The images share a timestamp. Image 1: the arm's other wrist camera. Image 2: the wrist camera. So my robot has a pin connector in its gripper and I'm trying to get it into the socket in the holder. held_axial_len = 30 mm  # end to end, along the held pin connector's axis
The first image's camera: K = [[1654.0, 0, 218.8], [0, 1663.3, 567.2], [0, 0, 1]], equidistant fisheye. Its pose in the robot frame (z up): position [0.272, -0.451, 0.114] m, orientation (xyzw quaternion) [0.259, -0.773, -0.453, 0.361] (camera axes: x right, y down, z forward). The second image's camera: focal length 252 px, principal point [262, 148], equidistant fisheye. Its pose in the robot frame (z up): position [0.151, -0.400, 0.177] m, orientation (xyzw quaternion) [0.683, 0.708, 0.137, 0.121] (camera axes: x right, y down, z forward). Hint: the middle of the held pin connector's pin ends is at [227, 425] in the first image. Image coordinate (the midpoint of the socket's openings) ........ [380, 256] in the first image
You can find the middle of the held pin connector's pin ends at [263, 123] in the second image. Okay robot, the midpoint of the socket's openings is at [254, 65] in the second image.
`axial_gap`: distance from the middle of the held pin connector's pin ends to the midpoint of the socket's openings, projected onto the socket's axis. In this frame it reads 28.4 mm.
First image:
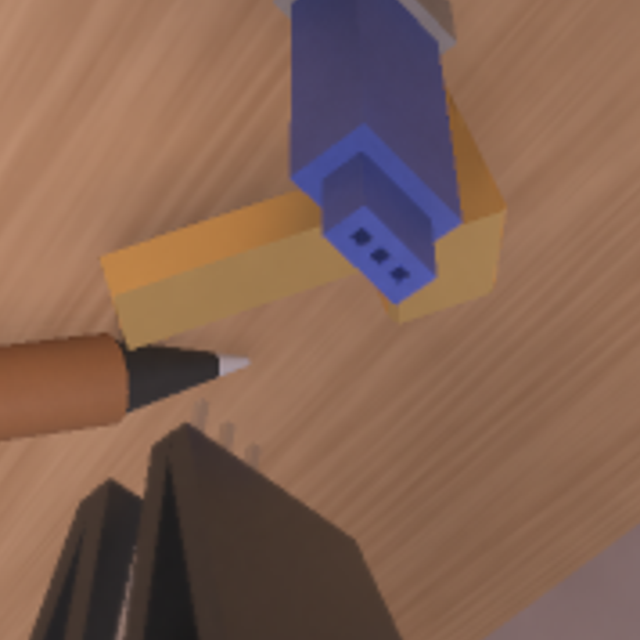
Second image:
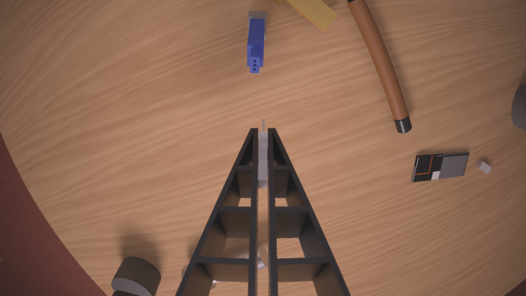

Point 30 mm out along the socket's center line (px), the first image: [393, 500]
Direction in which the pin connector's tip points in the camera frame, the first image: [0.10, -0.67, 0.74]
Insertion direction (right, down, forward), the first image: [0.04, -0.72, 0.70]
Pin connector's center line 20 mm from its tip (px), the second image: [262, 161]
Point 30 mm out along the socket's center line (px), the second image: [252, 105]
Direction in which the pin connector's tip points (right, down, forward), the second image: [0.02, -0.85, 0.53]
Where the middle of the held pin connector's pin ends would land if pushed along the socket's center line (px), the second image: [263, 84]
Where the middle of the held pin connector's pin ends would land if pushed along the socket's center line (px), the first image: [240, 201]

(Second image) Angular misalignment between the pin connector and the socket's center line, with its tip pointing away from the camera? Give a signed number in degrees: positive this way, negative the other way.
-5

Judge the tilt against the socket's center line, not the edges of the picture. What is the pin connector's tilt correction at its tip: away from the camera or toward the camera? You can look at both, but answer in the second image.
The tip needs 5° away from the camera.

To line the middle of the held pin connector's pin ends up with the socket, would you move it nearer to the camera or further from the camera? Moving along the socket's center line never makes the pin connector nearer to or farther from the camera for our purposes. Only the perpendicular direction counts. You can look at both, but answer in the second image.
Nearer

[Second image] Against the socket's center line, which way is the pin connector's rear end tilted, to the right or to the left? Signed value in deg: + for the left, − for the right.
0

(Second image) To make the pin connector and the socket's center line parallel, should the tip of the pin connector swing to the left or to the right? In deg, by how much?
0°

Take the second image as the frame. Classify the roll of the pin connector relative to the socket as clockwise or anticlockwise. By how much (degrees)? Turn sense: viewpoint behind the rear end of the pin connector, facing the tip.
2° anticlockwise
